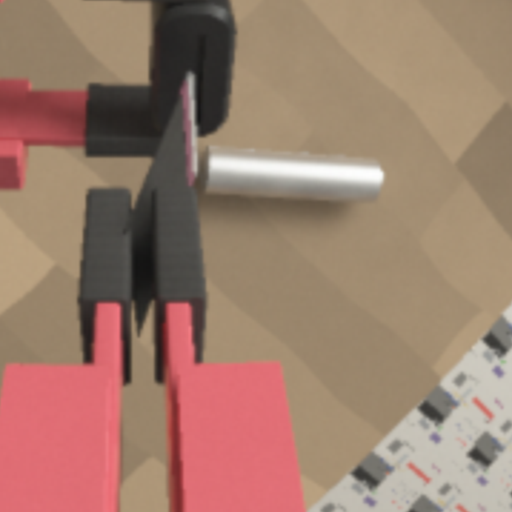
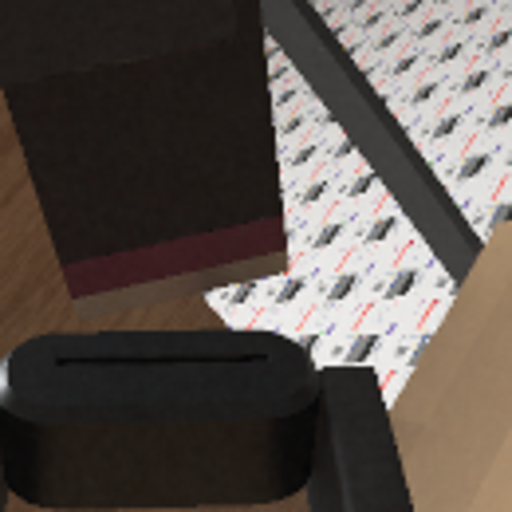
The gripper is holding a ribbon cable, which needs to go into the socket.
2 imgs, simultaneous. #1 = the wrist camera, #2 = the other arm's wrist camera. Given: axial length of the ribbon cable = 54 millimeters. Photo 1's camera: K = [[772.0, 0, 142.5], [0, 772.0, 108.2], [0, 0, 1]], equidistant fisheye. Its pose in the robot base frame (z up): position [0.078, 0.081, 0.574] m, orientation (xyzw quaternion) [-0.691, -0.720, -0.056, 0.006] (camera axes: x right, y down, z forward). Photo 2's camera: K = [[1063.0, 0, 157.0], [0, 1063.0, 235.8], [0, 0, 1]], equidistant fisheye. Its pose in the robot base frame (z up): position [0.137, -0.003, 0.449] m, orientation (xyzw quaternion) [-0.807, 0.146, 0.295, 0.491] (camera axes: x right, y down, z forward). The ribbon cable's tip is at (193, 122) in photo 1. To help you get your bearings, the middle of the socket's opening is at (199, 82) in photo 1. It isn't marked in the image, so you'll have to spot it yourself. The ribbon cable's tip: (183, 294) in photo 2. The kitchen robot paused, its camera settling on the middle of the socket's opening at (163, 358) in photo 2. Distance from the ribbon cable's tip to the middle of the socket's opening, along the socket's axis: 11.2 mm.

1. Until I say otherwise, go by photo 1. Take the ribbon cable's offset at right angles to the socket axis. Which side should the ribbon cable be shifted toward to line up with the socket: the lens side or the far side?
the lens side
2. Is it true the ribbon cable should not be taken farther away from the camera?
Yes
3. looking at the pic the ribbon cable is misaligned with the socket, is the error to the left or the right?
to the left
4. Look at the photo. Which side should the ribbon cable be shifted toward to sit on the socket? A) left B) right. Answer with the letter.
B
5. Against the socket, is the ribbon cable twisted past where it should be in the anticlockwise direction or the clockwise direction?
anticlockwise
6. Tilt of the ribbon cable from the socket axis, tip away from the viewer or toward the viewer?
Away
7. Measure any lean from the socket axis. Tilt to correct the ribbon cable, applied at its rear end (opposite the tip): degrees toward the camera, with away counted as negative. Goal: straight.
-12°
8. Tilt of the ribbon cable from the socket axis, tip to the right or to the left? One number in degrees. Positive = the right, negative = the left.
+15
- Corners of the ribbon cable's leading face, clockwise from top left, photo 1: (188, 73), (192, 73), (197, 168), (194, 167)
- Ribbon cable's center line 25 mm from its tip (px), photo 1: (169, 187)
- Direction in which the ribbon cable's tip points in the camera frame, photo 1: [0.25, -0.52, 0.82]
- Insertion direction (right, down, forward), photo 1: [-0.04, -0.68, 0.74]
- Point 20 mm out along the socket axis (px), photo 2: (163, 222)
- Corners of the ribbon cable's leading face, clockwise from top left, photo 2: (80, 315), (286, 268), (287, 272), (81, 320)
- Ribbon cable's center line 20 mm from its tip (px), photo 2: (158, 175)
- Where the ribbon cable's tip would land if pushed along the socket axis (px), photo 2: (182, 368)
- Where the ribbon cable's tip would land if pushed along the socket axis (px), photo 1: (189, 90)
